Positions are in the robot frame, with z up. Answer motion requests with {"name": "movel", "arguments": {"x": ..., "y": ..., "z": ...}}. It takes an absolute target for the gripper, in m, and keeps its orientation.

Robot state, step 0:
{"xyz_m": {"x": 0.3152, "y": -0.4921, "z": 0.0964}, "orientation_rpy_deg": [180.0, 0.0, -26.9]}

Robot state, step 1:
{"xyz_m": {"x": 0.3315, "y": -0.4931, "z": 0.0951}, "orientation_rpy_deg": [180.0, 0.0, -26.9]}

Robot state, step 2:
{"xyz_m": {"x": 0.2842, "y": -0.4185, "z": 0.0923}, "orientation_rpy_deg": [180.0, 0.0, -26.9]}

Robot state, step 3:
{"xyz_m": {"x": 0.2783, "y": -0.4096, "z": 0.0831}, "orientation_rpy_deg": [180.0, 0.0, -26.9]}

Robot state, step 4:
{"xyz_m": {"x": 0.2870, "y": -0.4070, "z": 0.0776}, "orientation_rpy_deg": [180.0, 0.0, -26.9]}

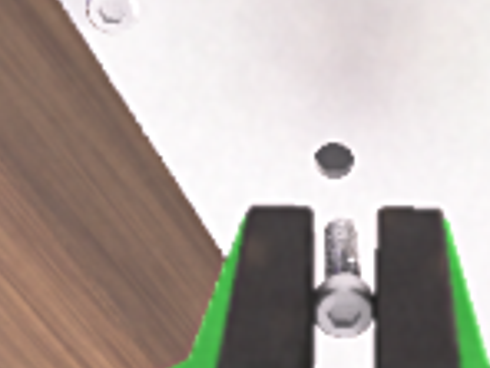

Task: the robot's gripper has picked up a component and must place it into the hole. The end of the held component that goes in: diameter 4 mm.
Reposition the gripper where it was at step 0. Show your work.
Now at {"x": 0.2870, "y": -0.4070, "z": 0.0776}
Move by {"x": 0.0282, "y": -0.0851, "z": 0.0188}
x: 0.2870 + 0.0282 = 0.3152
y: -0.4070 - 0.0851 = -0.4921
z: 0.0776 + 0.0188 = 0.0964
Final answer: {"name": "movel", "arguments": {"x": 0.3152, "y": -0.4921, "z": 0.0964}}
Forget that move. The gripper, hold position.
{"name": "movel", "arguments": {"x": 0.2870, "y": -0.4070, "z": 0.0776}}
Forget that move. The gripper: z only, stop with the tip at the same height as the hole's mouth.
{"name": "movel", "arguments": {"x": 0.2870, "y": -0.4070, "z": 0.0644}}
